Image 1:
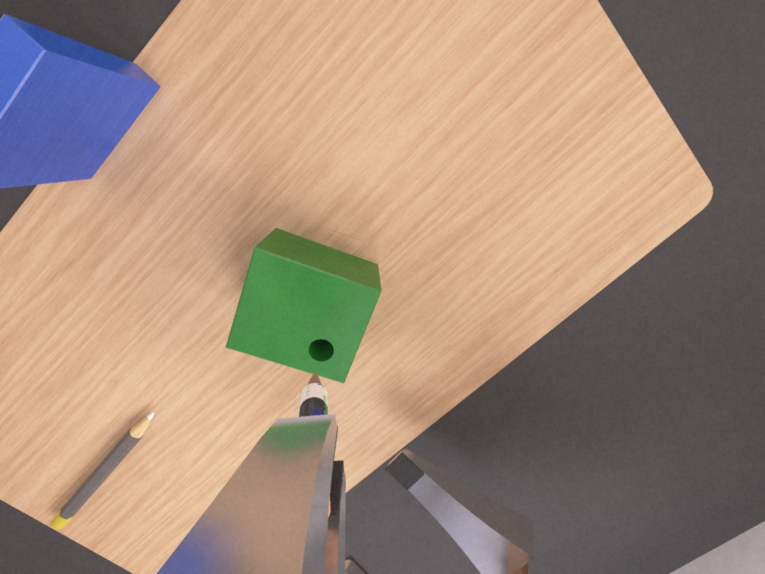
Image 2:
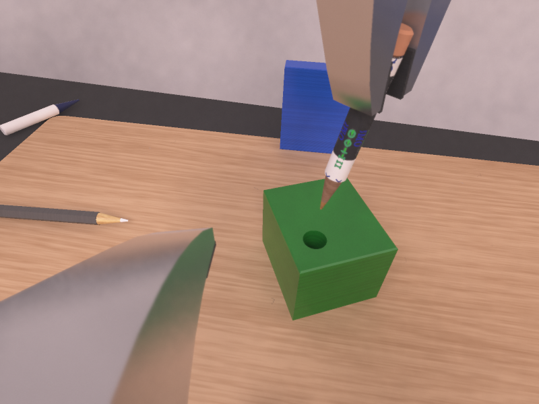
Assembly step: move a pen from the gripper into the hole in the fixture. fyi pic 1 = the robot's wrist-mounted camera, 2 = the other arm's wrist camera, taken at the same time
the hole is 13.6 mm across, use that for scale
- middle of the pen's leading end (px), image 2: (320, 208)
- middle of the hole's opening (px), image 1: (321, 350)
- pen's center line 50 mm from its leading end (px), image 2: (356, 126)
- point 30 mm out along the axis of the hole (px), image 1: (314, 381)
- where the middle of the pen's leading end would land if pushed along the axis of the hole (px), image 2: (315, 238)
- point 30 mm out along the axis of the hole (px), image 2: (321, 201)
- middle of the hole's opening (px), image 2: (314, 239)

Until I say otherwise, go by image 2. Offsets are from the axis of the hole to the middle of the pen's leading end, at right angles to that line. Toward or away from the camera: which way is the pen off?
Away from the camera

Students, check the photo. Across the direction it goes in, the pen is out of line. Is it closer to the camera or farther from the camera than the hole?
Farther

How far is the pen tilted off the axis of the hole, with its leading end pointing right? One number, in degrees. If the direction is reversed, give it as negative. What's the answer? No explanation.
-9

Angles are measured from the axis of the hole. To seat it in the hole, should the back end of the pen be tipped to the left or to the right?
left
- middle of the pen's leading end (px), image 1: (315, 372)

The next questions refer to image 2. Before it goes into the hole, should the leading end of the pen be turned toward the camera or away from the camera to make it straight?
away

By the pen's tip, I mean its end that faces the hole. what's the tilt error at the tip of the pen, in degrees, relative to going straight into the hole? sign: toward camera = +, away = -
+2°
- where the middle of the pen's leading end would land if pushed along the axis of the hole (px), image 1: (320, 349)
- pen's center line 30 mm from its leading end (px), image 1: (313, 402)
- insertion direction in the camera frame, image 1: [-0.05, -0.33, 0.94]

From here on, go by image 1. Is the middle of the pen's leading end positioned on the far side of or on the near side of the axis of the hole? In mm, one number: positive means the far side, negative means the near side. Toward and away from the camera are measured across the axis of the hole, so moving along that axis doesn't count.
-0.7

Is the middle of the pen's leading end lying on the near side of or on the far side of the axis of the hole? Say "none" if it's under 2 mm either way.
none
